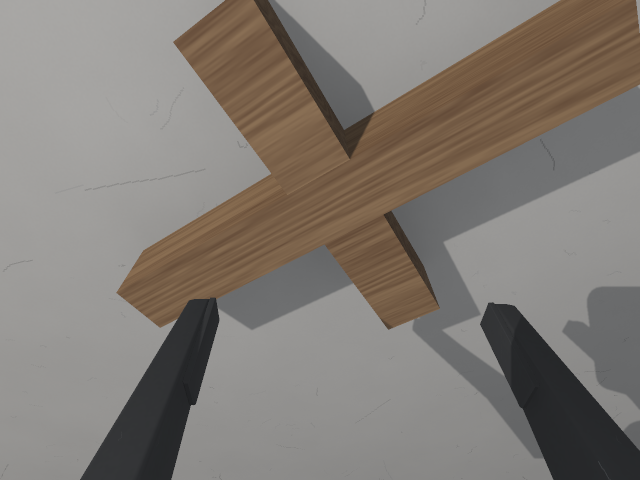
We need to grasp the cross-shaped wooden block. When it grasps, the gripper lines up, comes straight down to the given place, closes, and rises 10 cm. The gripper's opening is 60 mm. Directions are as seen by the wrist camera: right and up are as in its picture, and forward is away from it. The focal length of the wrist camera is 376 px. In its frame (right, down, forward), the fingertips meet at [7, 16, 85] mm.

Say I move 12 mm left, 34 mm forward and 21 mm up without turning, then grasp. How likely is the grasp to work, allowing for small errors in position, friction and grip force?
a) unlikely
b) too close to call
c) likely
b
